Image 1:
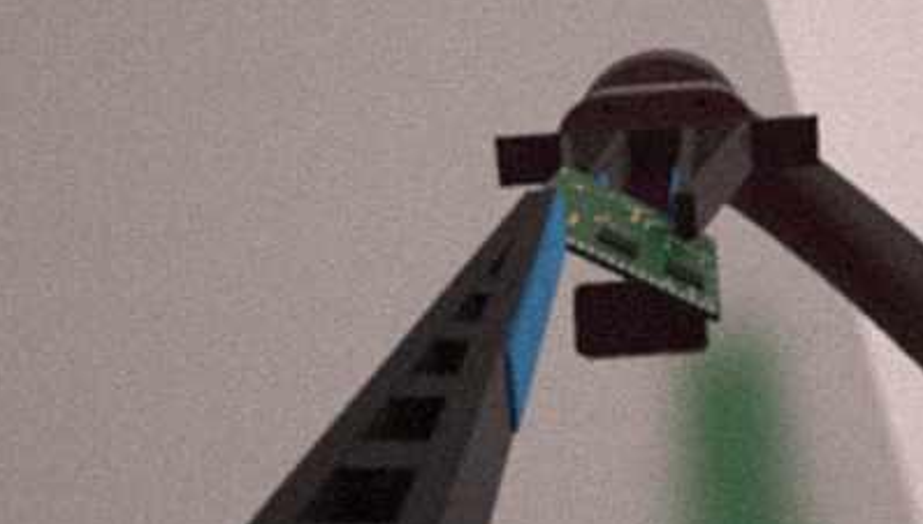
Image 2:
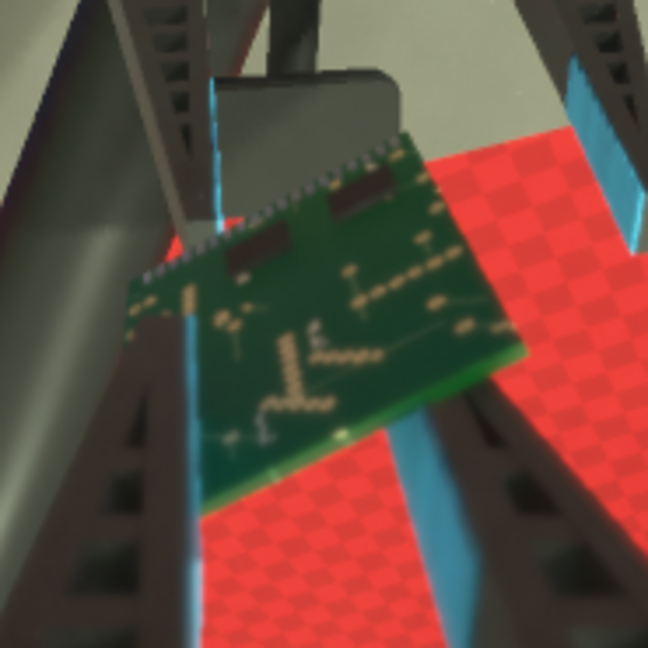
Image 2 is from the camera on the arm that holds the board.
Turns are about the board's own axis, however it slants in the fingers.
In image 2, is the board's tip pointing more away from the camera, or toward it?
Away
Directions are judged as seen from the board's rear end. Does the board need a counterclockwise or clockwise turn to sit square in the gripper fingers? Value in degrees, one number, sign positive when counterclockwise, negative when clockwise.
-31
